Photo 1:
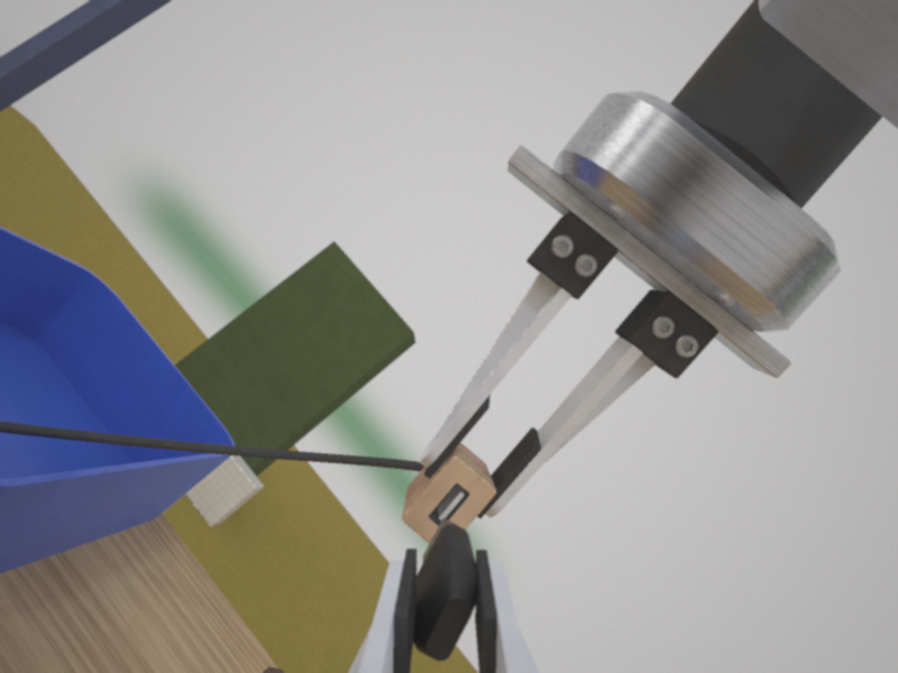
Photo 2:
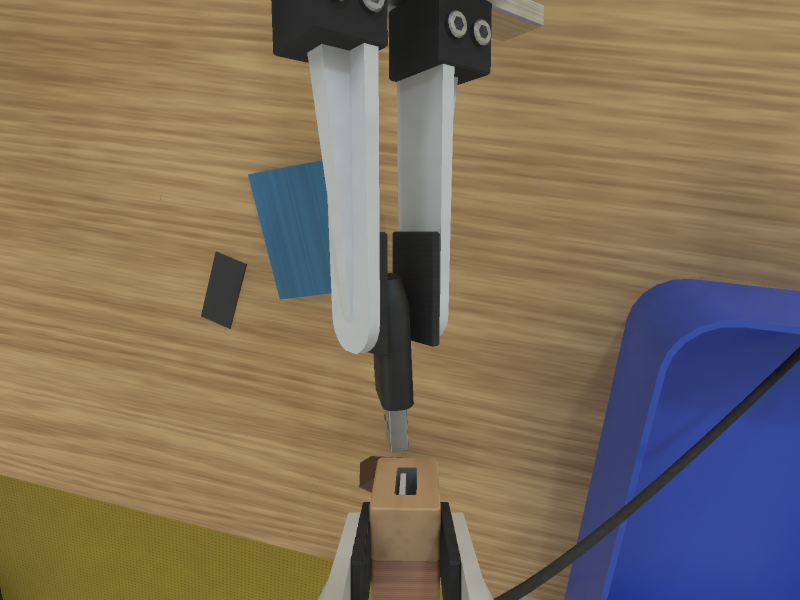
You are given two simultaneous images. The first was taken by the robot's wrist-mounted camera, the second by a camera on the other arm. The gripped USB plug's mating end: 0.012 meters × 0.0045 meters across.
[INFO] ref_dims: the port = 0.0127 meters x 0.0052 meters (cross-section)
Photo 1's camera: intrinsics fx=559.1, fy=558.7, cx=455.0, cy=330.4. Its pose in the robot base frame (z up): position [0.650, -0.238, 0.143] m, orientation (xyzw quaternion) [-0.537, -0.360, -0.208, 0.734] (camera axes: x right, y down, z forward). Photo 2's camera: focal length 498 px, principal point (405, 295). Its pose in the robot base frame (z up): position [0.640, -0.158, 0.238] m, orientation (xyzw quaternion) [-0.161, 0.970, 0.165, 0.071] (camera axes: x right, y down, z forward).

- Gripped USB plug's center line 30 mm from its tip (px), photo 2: (390, 328)
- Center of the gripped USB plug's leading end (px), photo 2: (396, 441)
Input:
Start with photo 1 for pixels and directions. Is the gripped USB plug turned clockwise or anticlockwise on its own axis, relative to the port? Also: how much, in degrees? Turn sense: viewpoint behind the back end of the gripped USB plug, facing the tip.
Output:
Anticlockwise, 12°
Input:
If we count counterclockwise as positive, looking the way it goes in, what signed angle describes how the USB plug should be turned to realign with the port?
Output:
-12°
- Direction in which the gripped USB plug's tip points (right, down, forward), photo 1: [-0.07, -0.02, 1.00]
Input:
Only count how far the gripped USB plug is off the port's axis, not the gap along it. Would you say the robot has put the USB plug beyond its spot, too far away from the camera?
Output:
Yes
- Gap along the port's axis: 7 mm
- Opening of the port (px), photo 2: (406, 480)
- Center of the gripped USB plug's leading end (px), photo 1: (440, 540)
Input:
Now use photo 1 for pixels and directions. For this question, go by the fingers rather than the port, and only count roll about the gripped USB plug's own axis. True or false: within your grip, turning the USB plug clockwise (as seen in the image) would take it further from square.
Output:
True
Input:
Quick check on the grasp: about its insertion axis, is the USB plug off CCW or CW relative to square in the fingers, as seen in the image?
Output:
CW
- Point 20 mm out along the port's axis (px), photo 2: (405, 403)
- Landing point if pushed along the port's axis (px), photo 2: (396, 465)
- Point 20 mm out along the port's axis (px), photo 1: (450, 530)
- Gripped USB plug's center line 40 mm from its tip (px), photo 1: (448, 620)
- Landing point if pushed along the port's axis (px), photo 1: (439, 531)
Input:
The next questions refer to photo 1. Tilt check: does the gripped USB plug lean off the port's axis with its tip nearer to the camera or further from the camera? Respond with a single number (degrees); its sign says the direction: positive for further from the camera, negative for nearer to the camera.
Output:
-1
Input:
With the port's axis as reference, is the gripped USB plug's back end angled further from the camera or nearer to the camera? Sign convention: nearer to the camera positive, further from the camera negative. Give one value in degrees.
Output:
-1
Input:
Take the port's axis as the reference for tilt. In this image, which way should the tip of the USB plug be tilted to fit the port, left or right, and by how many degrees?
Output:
Right, 2 degrees
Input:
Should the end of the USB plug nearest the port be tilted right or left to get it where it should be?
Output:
right
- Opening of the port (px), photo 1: (449, 505)
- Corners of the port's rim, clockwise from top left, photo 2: (397, 467), (417, 467), (416, 495), (394, 494)
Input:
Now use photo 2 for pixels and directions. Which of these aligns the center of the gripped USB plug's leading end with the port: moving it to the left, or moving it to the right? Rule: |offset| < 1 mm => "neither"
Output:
Right
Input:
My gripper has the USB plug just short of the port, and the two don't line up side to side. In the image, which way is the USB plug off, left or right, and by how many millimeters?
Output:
Left, 2 mm
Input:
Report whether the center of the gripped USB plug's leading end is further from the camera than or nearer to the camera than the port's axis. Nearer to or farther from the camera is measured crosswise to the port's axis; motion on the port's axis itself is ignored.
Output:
Further
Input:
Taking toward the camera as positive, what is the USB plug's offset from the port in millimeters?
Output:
-7 mm
